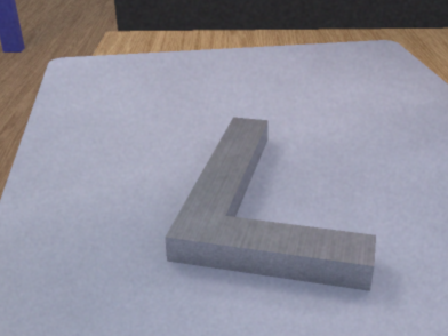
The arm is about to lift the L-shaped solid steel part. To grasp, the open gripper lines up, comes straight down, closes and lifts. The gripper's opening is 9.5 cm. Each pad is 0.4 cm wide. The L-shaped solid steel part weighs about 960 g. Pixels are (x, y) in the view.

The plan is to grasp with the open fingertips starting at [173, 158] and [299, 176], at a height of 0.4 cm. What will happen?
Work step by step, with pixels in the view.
Way in: clear.
The fingers overlap it by 1.3 cm from their tips.
Width at the pads: 2.8 cm
Once gripped, the pads press on it head-on.
Weight: about 960 g
Center of mass: [246, 202], 5.3 cm horizontally from the middle of where it's gripped
That's more twist than the pads can resist.
Answer: It swings in the fingers, since they grip too far from its center of mass.
